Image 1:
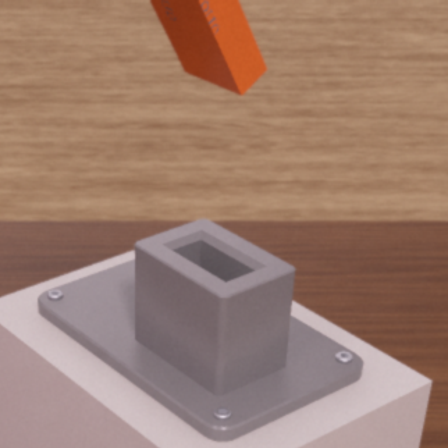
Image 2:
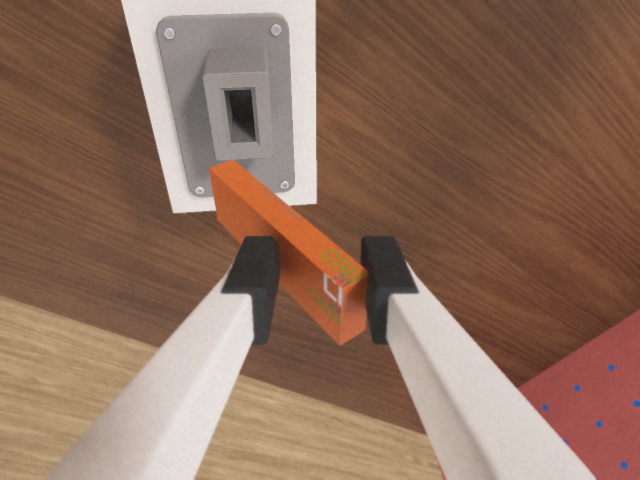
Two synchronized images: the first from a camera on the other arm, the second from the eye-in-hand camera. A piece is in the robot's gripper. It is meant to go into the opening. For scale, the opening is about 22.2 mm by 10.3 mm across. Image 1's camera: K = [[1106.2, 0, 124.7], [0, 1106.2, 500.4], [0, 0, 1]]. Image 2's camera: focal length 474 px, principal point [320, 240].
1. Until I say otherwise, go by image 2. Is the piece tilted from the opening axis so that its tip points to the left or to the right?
Left
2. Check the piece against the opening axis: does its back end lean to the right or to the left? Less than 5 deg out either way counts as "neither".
Right
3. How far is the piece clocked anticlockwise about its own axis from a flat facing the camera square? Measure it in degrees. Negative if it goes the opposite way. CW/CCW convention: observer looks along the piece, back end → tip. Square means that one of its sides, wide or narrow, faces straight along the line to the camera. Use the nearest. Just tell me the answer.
-32
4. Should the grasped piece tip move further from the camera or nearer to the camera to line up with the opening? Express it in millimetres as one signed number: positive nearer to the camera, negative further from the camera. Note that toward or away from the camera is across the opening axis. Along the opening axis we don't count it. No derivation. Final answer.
5.2
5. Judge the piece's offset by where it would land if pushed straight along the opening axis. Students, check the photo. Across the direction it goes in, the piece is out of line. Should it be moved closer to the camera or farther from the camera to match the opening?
Closer
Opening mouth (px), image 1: [213, 255]
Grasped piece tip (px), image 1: [225, 71]
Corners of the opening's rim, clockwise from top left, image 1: [170, 244], [201, 233], [257, 265], [226, 277]
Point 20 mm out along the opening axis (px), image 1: [216, 180]
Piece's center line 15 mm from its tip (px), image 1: [202, 19]
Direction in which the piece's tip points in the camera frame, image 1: [0.42, 0.47, 0.78]
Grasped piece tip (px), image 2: [224, 190]
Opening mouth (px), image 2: [240, 119]
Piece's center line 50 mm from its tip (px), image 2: [316, 275]
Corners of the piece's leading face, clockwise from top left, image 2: [208, 167], [232, 159], [239, 210], [217, 220]
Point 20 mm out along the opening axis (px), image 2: [239, 143]
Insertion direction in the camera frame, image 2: [-0.11, -0.63, 0.77]
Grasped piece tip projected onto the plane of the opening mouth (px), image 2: [229, 130]
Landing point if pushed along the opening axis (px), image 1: [217, 243]
